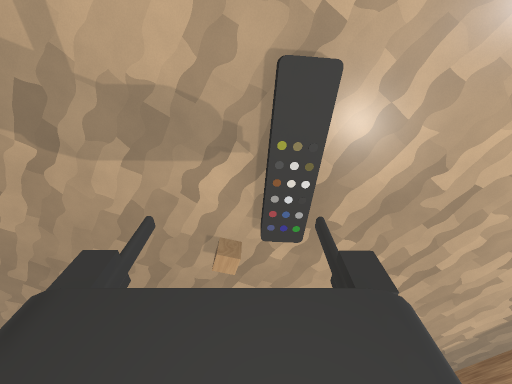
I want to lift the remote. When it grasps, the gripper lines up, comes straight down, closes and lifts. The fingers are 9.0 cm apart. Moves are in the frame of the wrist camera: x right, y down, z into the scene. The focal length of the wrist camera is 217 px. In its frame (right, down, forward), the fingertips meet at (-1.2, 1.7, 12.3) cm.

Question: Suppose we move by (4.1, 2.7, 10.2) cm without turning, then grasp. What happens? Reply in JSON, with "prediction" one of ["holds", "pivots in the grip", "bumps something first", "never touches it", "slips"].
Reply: {"prediction": "slips"}

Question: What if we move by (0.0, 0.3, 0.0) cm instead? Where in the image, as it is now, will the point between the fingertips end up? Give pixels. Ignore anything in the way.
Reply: (235, 226)

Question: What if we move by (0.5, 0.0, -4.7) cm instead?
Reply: (238, 239)
